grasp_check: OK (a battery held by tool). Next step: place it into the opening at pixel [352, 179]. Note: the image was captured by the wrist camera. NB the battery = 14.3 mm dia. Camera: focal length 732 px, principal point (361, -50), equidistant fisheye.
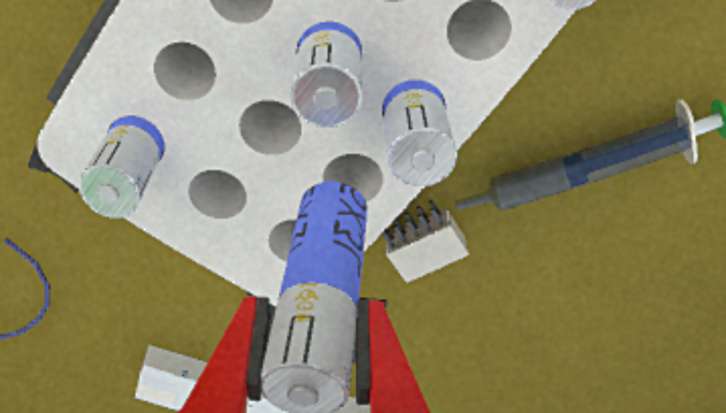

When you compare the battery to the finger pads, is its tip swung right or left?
Right
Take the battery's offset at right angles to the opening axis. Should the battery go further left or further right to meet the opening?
right
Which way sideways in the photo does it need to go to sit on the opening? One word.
right
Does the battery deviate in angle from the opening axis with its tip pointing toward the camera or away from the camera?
Toward
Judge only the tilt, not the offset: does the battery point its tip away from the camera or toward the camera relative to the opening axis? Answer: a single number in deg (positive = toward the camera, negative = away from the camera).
3.8
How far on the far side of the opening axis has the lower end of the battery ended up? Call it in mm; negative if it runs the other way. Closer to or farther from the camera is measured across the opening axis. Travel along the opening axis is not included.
-8
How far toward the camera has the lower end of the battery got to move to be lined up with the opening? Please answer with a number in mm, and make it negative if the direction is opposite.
-8
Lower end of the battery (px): (333, 207)
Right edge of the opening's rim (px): (383, 180)
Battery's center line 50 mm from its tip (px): (303, 392)
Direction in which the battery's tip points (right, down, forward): [0.07, -0.31, 0.95]
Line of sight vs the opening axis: 32.1 degrees
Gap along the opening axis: 24 mm
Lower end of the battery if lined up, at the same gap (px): (353, 238)
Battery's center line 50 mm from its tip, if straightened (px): (328, 381)
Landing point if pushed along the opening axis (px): (336, 150)
